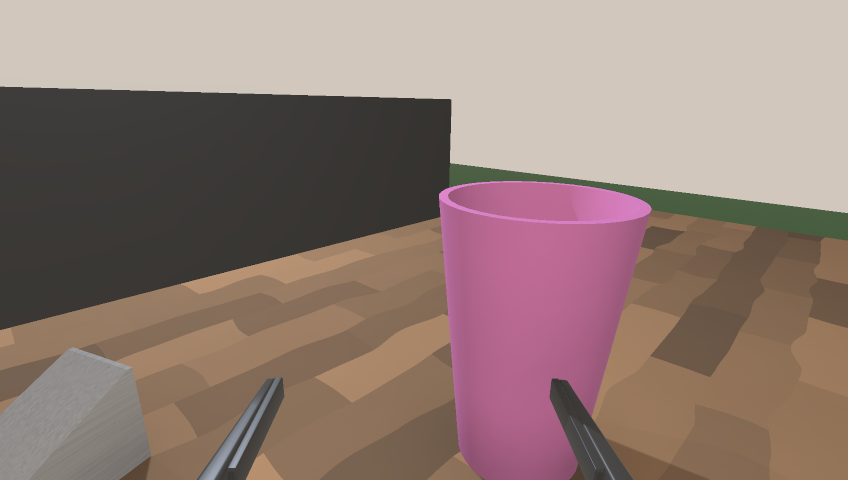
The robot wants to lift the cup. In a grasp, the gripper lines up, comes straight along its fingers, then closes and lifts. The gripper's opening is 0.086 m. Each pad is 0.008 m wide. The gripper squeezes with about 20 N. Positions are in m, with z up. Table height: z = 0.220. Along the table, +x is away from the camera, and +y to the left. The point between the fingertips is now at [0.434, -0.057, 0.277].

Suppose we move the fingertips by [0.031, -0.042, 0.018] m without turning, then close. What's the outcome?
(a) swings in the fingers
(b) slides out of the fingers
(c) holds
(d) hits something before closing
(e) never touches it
c

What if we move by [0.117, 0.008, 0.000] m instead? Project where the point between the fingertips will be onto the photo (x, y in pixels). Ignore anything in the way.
[406, 262]

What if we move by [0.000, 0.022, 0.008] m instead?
[347, 365]

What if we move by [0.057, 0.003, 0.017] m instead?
[413, 273]
